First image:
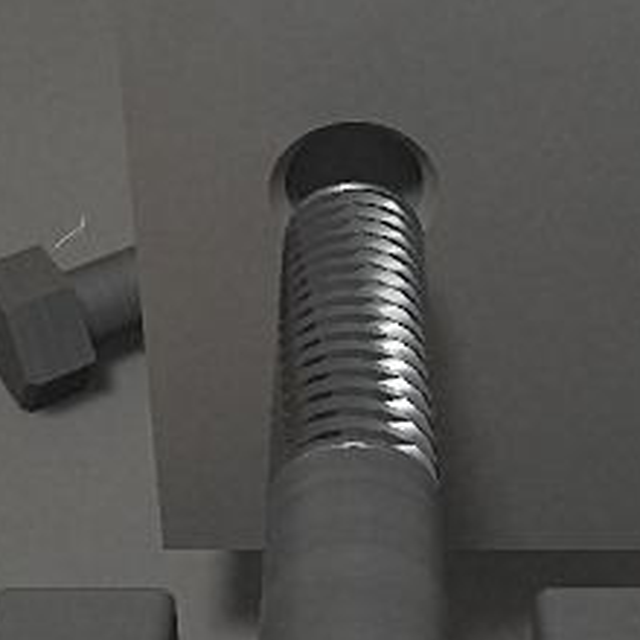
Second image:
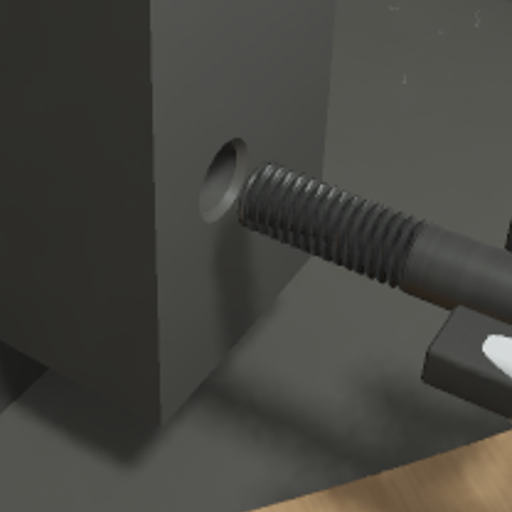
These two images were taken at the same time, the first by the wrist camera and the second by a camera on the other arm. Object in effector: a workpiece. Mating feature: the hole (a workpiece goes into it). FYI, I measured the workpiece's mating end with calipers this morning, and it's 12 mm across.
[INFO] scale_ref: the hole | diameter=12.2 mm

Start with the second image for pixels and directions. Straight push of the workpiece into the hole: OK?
Yes. It's lined up and straight, so guide it straight in.
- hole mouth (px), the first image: (354, 193)
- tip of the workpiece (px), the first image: (353, 236)
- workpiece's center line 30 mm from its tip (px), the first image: (354, 513)
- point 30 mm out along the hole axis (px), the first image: (354, 445)
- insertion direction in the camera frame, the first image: [0.00, -0.50, 0.87]
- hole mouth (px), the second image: (224, 180)
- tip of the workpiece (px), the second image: (255, 193)
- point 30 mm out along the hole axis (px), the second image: (387, 245)
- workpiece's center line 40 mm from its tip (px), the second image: (481, 282)
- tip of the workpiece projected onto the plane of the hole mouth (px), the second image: (223, 180)
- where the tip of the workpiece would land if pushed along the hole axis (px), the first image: (353, 193)
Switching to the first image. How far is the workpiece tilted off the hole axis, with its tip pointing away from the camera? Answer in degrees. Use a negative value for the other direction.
0
